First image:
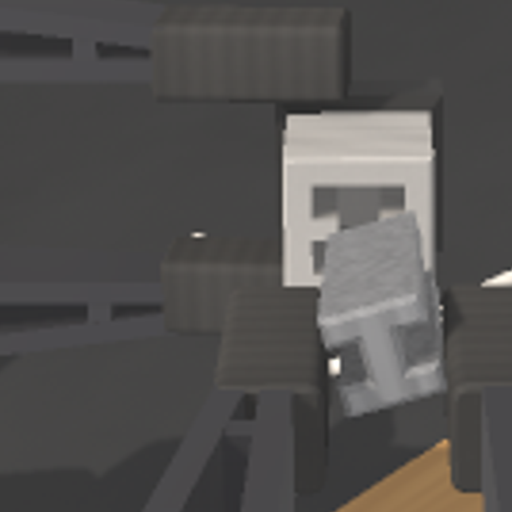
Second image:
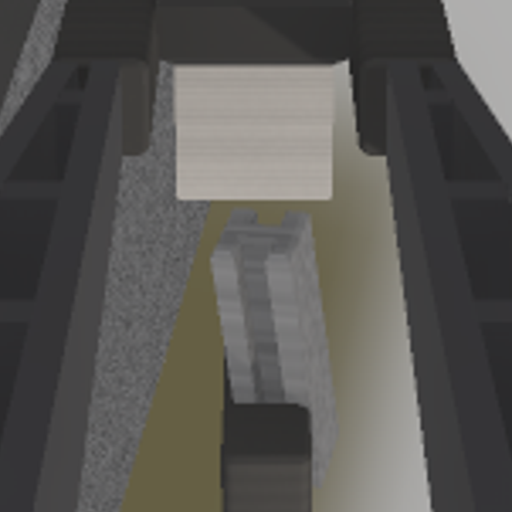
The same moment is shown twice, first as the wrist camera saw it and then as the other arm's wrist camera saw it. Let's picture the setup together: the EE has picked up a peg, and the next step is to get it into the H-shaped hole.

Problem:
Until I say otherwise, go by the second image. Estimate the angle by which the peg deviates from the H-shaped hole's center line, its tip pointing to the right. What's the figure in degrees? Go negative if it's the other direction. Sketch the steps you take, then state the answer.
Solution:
Tip at [259, 230]
20 mm back along its center line: [282, 385]
If it were straight, that would be at [259, 386]
The difference has a component of 23.3 px to the right
At about 9.24 px/mm, that's 23.3 / 9.24 = 2.5 mm
Its rear end leans asin(2.5 / 20) = 7° that way, so its tip points to the left
So: -7
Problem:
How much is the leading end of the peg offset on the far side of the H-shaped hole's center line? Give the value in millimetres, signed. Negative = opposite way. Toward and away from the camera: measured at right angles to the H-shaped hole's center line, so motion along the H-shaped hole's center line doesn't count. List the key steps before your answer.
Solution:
The second image: tip at [259, 230], H-shaped hole at [254, 158]
The first image: tip at [383, 263], H-shaped hole at [358, 230]
Let g be the gap along the axis, d the offset away from the second image's camera, and s the offset to the right in the second image
s ≈ 0.6 mm
In the second image it looks 7.4 mm out along the axis: 0.83 g - 0.55 d = 7.4
In the first image it looks 2.4 mm across the axis (right is positive): 1.0 d - 0.04 s = 2.4
Solving: g = 10.5 mm, d = 2.4 mm
So: 2.4
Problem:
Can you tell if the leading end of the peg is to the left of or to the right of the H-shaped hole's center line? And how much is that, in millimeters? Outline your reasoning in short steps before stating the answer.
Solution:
Tip at [259, 230], H-shaped hole at [254, 158]
Gap along the axis ≈ 10.4 mm
Pushed straight in, it lands at [260, 144]
Its miss has a component of 5.7 px to the right
Scale that way ≈ 9.84 px/mm
Offset = 5.7 / 9.84 = 0.6 mm
So: right, 0.6 mm
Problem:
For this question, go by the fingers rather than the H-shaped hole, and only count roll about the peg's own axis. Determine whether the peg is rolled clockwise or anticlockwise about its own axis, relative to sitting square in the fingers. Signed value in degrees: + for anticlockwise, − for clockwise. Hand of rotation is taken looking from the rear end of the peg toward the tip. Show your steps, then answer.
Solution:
Across its tip, its midline runs from [226, 228] to [293, 232]
Square in the fingers, that would run from [225, 234] to [294, 227]
So it's rolled about 16° anticlockwise
So: 16
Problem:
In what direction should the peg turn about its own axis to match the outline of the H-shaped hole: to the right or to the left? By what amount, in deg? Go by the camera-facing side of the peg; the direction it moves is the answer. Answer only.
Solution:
right, 16°
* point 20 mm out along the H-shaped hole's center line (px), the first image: [357, 308]
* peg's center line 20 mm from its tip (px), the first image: [383, 322]
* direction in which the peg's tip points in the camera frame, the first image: [0.03, -0.14, 0.99]
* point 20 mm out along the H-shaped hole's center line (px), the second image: [254, 321]
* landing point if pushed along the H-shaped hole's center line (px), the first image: [382, 224]
